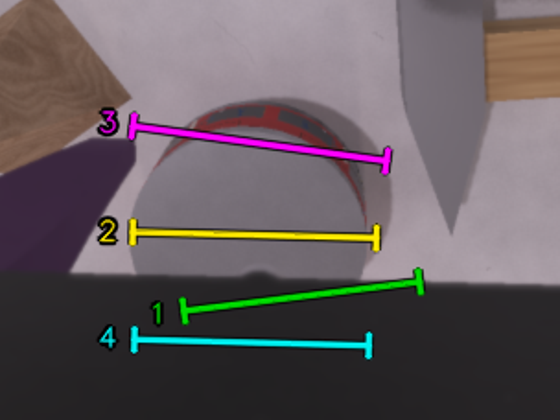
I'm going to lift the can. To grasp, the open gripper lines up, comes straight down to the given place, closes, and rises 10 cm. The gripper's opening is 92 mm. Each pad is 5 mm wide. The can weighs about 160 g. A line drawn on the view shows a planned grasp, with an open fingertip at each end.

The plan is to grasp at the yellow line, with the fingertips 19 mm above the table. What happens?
It's held firmly, and lifts cleanly.
